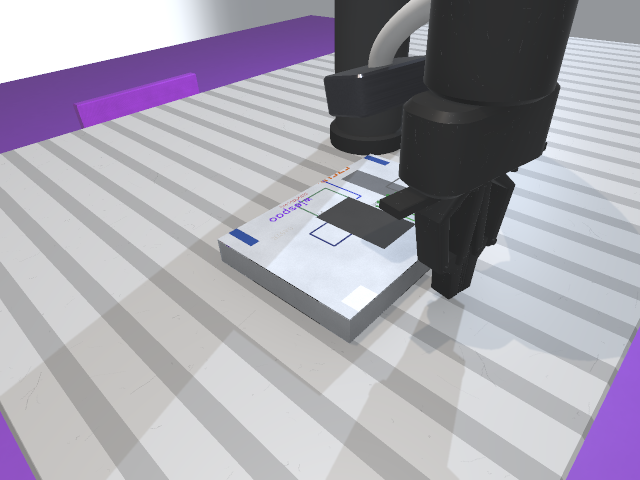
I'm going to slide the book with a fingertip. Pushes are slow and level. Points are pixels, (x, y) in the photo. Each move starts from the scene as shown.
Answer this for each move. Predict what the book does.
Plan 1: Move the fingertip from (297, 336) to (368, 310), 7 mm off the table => It slides, and turns counterclockwise by about 15° (seen from above).
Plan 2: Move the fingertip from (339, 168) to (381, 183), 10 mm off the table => It slides, and turns clockwise by about 15° (seen from above).
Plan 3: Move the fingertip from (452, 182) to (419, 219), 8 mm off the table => It slides, and turns clockwise by about 15° (seen from above).
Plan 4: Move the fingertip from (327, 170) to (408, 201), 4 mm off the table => It slides, and turns clockwise by about 30° (seen from above).
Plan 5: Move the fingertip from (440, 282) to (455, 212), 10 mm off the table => It slides, and turns counterclockwise by about 15° (seen from above).
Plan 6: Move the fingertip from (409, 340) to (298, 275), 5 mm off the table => It slides, and turns clockwise by about 30° (seen from above).
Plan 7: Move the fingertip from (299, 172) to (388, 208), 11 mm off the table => It slides, and turns clockwise by about 25° (seen from above).
